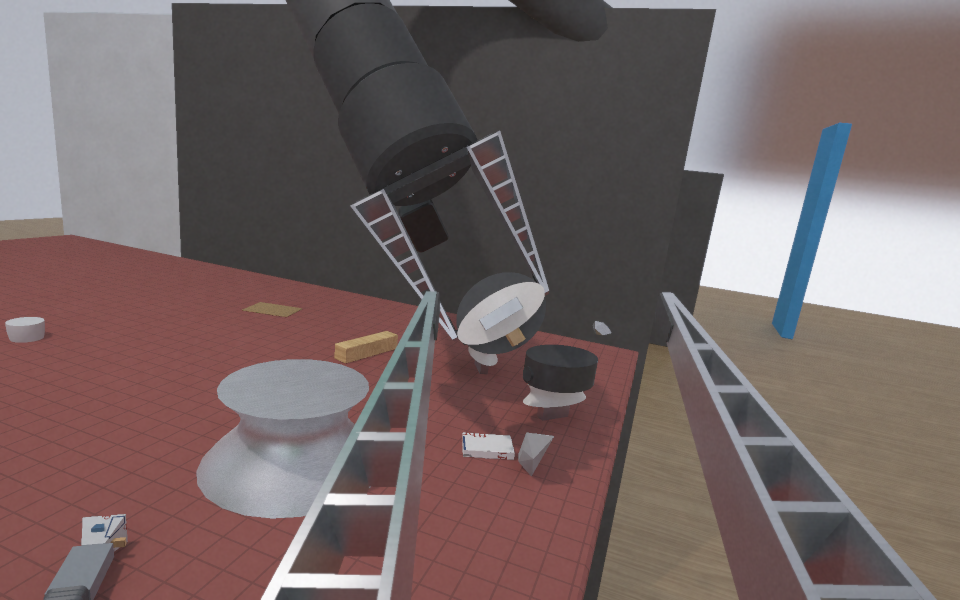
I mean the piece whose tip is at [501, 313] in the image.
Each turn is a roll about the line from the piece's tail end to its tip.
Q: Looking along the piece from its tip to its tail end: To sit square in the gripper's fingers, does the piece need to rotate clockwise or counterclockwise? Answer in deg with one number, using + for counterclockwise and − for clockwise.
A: -4.6
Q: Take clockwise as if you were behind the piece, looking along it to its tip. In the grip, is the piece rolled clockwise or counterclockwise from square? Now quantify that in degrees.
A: Clockwise, 4.6°
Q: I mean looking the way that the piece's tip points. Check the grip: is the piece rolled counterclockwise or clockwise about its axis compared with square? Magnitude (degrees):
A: Clockwise, 4.6°
